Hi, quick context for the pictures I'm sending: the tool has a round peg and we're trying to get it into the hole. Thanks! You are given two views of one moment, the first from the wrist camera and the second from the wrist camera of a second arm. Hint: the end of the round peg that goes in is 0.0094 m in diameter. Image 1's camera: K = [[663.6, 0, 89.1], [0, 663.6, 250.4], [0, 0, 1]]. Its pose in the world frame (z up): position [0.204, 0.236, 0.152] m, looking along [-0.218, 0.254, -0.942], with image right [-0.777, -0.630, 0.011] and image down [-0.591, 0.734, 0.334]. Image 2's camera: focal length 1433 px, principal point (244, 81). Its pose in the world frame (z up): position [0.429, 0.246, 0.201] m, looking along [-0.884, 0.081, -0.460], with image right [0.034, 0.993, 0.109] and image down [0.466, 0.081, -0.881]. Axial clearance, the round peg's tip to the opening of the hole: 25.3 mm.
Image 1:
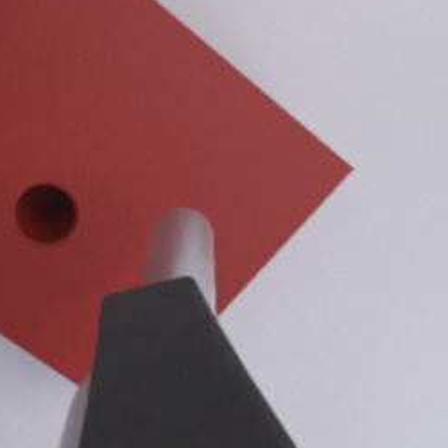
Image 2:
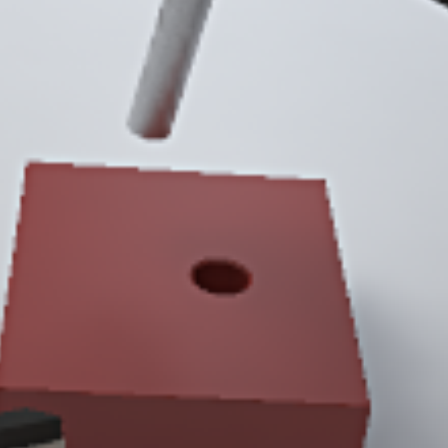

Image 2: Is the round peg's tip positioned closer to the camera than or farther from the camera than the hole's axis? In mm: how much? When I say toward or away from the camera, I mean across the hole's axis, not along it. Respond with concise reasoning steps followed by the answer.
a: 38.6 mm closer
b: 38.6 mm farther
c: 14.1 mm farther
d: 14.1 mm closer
Image 2: tip at (148, 127), hole at (221, 276)
Image 1: tip at (181, 236), hole at (44, 215)
Let g be the gap along the axis, d the offset away from image 2's camera, and s the offset to the right in image 2
s ≈ -18.1 mm
In image 2 it looks 28.4 mm out along the axis: 0.82 g + 0.58 d + 0.02 s = 28.4
In image 1 it looks 21.4 mm across the axis (right is positive): 0.86 d - 0.51 s = 21.4
Solving: g = 25.1 mm, d = 14.1 mm
=> c
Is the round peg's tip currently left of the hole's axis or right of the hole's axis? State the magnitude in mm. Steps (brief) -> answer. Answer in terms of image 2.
Tip at (148, 127), hole at (221, 276)
Gap along the axis ≈ 25.3 mm
Pushed straight in, it lands at (139, 229)
Its miss has a component of 86.4 px left
Scale that way ≈ 4.76 px/mm
Offset = 86.4 / 4.76 = 18.2 mm
=> Left, 18.2 mm
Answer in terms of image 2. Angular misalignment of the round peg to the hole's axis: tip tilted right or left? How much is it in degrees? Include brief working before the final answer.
Tip at (148, 127)
20 mm back along its center line: (173, 46)
If it were straight, that would be at (156, 40)
The difference has a component of 17.6 px right
At about 5.02 px/mm, that's 17.6 / 5.02 = 3.5 mm
Its back end leans asin(3.5 / 20) = 10° that way, so its tip points left
=> Left, 10°
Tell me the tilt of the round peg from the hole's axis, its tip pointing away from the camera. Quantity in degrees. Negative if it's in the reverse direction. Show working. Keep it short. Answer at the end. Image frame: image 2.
Tip at (148, 127)
20 mm back along its center line: (173, 46)
If it were straight, that would be at (156, 40)
The difference has a component of 2.8 px closer to the camera
At about 2.22 px/mm, that's 2.8 / 2.22 = 1.3 mm
Its back end leans asin(1.3 / 20) = 4° that way, so its tip points farther from the camera
=> 4
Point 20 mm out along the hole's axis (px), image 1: (38, 249)
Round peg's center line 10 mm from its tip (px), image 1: (179, 264)
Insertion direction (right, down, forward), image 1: [-0.01, -0.33, 0.94]
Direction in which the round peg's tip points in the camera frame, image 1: [0.15, -0.41, 0.90]
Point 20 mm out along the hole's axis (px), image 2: (231, 194)
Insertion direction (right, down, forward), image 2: [-0.11, 0.88, 0.46]
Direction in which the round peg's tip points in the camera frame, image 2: [-0.28, 0.82, 0.50]
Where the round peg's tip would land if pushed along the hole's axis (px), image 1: (163, 194)
